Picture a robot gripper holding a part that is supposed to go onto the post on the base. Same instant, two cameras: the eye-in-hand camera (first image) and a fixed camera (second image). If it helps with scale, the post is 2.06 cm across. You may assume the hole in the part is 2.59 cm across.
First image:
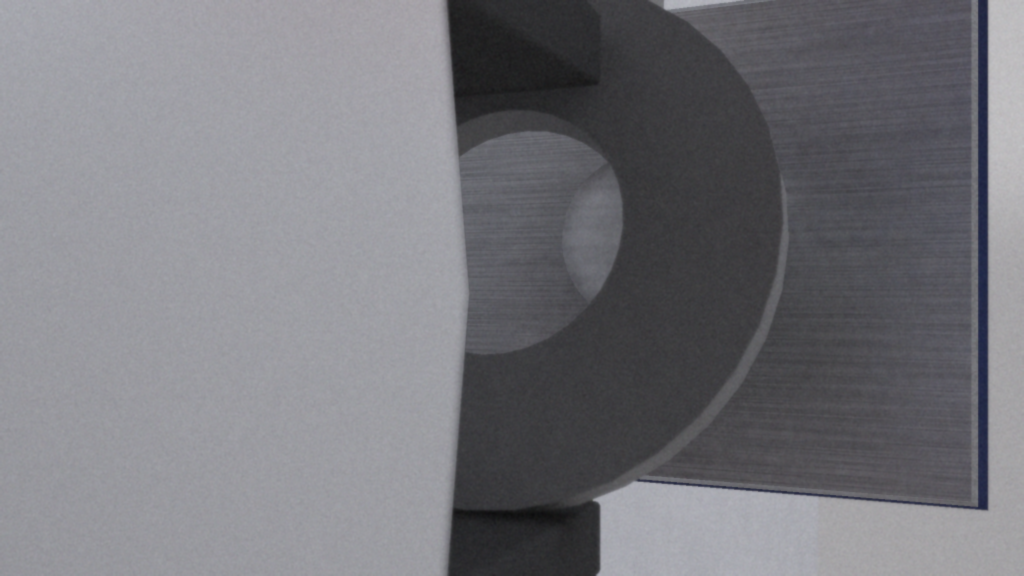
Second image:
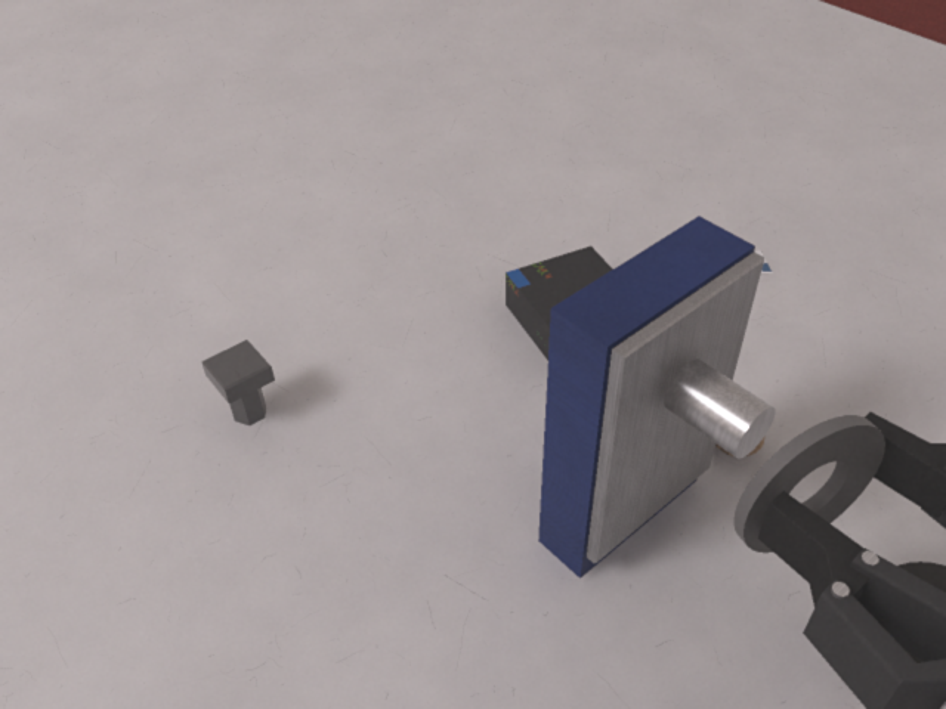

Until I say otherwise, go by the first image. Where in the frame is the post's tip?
[642, 238]

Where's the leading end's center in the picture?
[515, 244]

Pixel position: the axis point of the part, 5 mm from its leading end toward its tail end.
[497, 228]

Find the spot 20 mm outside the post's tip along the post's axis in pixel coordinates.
[584, 228]

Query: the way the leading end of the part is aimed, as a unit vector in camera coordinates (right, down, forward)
[0.35, 0.27, 0.89]

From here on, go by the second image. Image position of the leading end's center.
[804, 480]

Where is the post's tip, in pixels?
[755, 433]

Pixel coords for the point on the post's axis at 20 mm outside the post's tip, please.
[808, 468]

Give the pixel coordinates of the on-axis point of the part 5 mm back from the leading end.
[814, 491]

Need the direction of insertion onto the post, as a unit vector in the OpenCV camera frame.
[-0.66, -0.51, 0.55]

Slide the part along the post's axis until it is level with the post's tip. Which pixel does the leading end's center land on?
[753, 446]

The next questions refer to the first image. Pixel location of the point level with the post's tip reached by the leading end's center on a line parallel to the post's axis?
[580, 251]

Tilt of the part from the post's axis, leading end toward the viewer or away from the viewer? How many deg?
0°

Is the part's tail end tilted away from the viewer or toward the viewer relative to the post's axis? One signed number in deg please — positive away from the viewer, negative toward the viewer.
0

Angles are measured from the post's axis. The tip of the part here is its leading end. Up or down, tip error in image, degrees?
Down 16°

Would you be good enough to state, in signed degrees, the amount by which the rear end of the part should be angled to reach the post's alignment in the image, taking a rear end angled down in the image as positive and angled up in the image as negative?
+16°

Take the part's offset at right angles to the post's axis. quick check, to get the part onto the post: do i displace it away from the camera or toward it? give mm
toward the camera, 7.6 mm

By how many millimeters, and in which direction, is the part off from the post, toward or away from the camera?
7.6 mm away from the camera
